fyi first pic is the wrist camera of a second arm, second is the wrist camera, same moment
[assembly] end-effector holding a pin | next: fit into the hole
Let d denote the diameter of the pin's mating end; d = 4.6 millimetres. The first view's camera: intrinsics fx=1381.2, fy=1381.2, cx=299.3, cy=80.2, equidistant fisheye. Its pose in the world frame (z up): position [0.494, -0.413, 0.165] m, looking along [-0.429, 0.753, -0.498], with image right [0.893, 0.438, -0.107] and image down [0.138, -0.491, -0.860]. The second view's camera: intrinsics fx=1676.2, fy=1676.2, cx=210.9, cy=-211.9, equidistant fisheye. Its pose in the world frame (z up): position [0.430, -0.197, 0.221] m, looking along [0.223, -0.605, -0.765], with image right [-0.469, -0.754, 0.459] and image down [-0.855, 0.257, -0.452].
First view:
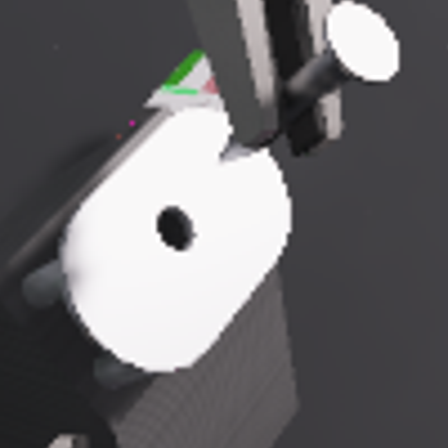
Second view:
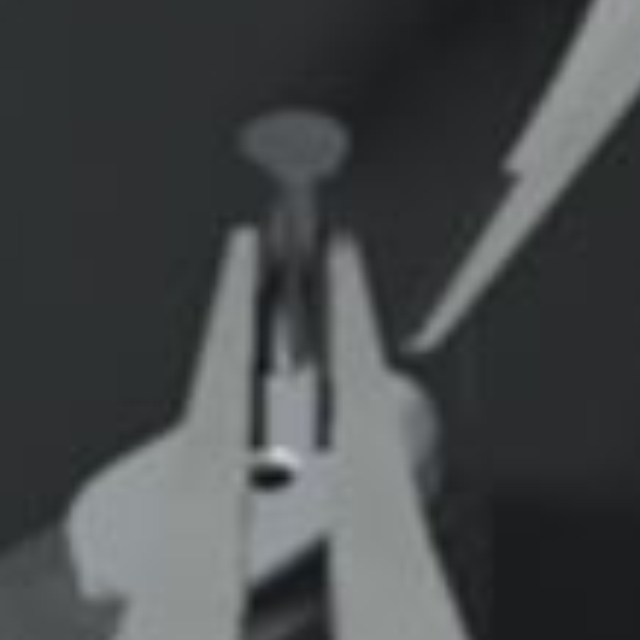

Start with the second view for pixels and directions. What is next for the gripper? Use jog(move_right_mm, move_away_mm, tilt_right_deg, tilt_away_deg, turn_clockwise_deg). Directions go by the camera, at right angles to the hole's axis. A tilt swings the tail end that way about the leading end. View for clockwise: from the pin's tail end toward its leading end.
jog(-3.0, 3.9, -5, 5, 0)
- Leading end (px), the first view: (218, 162)
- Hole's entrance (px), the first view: (176, 228)
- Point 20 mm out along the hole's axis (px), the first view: (269, 177)
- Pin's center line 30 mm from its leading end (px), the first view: (356, 47)
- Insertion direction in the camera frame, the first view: [-0.65, 0.40, 0.64]
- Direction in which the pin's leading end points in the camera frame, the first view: [-0.57, 0.48, 0.67]
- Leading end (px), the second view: (290, 388)
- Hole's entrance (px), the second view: (271, 472)
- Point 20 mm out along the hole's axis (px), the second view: (254, 329)
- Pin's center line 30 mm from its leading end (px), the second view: (294, 152)
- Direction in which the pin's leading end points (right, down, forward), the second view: [0.01, 0.94, 0.35]
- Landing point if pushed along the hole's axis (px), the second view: (301, 491)
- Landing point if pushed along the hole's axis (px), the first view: (153, 200)
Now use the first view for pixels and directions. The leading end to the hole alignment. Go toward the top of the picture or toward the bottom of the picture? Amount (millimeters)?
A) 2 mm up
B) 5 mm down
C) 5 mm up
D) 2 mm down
B
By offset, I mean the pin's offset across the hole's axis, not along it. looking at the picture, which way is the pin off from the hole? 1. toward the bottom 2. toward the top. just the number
2
